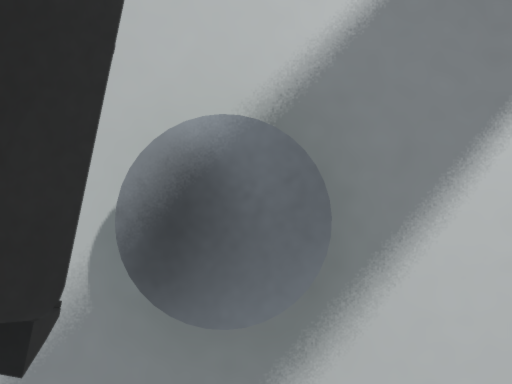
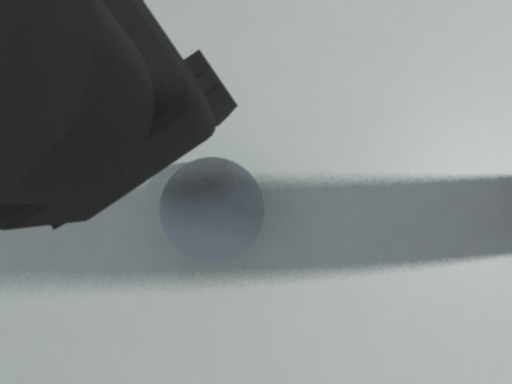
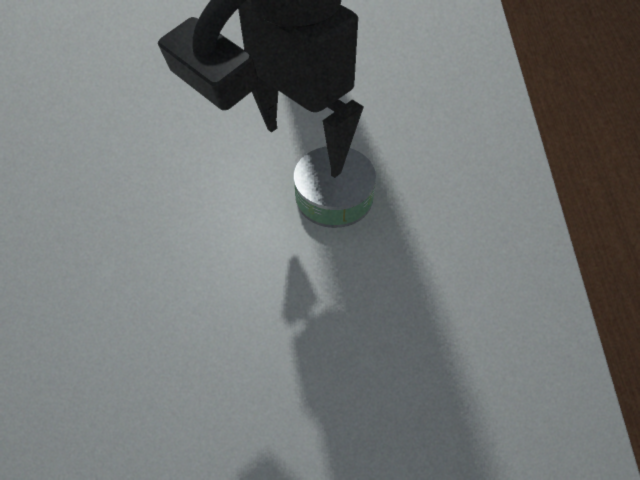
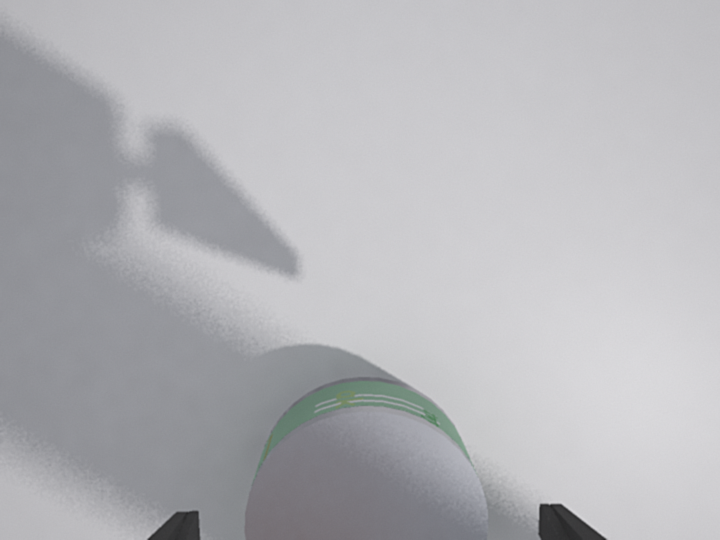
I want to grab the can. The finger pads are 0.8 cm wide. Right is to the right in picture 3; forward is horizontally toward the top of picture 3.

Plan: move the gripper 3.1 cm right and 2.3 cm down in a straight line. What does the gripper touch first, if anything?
Nothing
